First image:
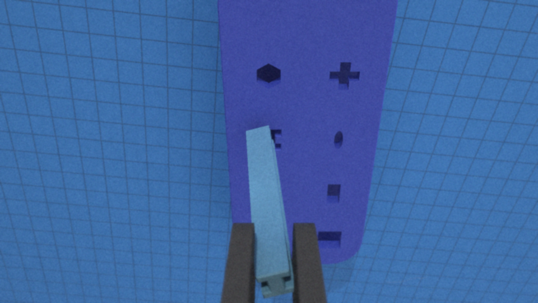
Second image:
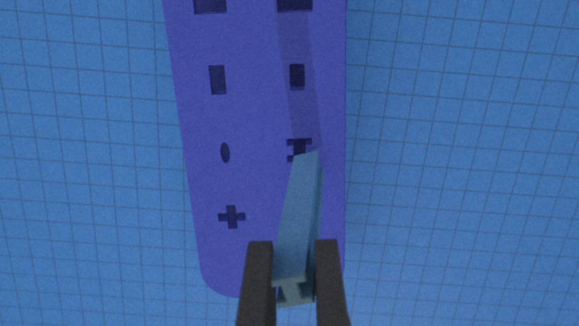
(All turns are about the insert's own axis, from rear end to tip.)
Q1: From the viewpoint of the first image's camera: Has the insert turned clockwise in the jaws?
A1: no
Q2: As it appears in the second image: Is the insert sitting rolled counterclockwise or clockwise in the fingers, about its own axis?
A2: counterclockwise
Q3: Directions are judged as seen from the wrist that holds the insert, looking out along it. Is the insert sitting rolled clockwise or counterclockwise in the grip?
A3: counterclockwise
